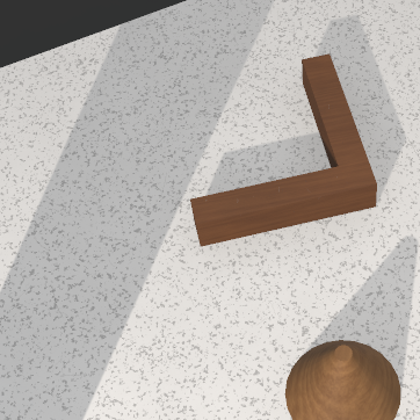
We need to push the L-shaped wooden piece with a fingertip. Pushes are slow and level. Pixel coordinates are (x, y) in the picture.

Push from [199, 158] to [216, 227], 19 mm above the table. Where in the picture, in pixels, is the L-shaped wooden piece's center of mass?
[307, 164]

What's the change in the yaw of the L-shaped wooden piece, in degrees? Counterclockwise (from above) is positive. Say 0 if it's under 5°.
16
